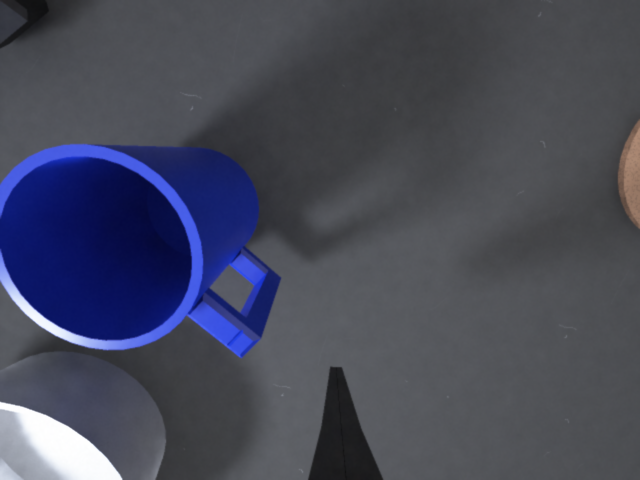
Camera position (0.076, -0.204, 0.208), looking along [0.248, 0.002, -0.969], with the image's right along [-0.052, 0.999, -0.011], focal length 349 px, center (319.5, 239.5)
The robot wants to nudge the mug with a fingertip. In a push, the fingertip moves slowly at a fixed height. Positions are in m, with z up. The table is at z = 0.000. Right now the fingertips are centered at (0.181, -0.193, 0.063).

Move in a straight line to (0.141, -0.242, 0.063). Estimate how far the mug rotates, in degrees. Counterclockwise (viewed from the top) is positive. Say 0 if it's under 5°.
0

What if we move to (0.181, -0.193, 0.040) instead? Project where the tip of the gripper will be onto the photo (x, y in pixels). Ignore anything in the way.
(333, 351)
